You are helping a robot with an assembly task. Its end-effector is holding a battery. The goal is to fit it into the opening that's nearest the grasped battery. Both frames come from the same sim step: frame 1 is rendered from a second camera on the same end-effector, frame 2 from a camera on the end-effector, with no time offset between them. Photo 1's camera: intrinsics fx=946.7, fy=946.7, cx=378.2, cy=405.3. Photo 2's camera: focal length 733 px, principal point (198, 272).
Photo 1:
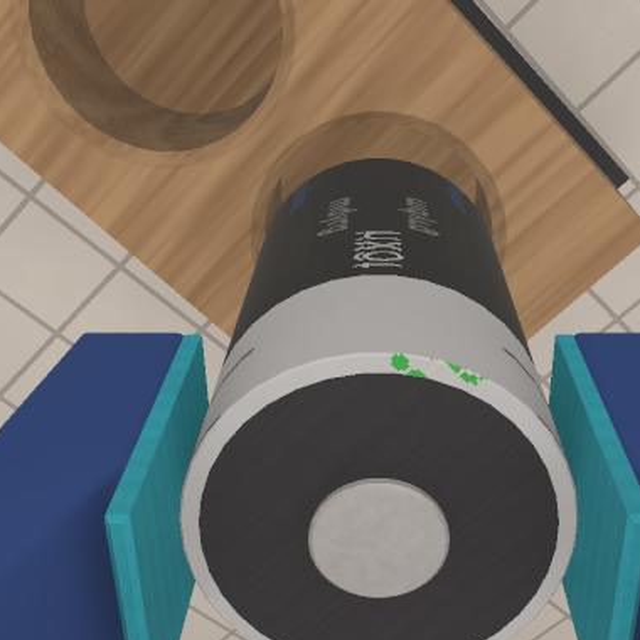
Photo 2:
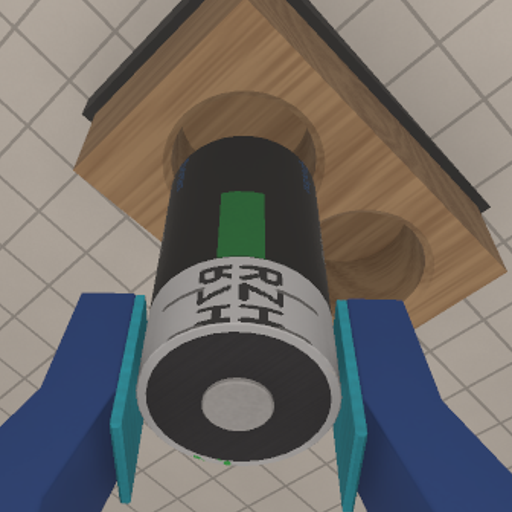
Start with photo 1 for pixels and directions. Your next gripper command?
It's lined up and straight, so guide it straight in.
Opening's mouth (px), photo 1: (378, 242)
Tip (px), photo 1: (378, 275)
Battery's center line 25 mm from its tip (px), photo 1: (378, 351)
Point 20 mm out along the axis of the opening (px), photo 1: (378, 290)
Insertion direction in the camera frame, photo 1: [0.00, -0.48, 0.88]
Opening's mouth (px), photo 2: (243, 167)
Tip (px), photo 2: (242, 201)
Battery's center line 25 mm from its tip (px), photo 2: (241, 267)
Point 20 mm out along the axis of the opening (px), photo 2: (242, 211)
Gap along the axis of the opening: 15.1 mm
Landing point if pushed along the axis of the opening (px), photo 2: (243, 168)
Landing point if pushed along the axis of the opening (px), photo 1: (378, 241)
